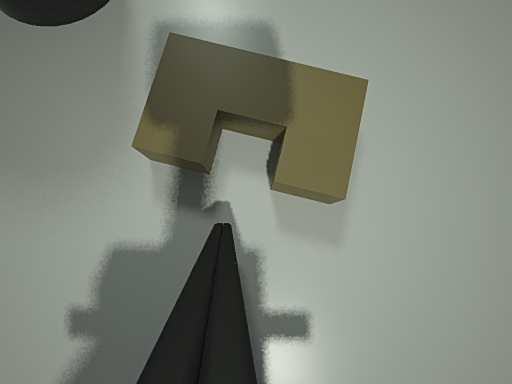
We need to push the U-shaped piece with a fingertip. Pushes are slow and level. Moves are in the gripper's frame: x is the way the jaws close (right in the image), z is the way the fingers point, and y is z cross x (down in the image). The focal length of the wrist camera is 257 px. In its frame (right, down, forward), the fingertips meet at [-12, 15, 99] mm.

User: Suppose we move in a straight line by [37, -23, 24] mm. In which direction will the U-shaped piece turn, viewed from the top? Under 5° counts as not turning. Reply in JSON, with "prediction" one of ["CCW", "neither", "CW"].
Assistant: {"prediction": "CCW"}
